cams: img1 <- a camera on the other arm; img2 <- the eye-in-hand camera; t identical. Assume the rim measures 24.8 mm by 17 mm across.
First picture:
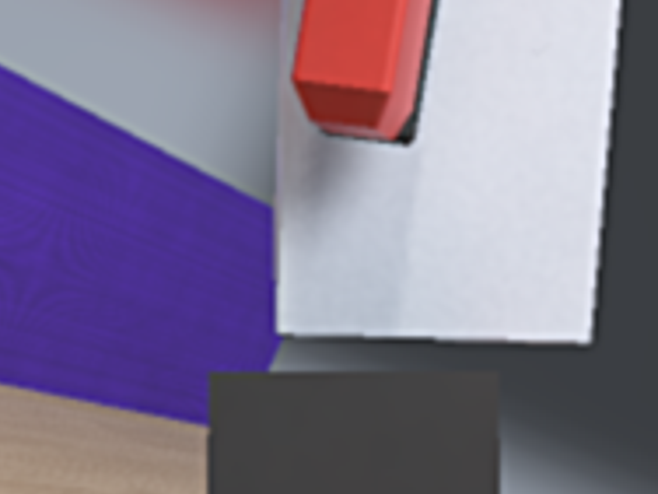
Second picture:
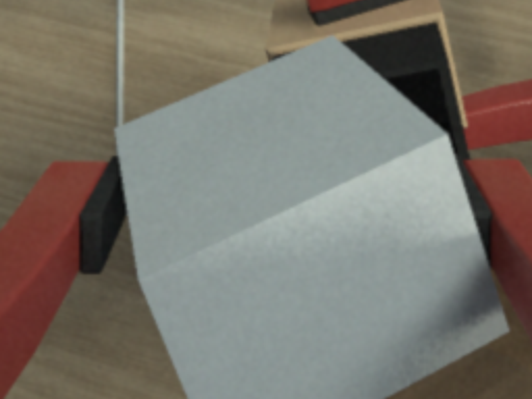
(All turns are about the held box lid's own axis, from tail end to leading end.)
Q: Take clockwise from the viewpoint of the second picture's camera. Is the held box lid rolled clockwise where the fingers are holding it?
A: no
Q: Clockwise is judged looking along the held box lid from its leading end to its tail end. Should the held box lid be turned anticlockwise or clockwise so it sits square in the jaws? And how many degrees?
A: anticlockwise, 19 deg
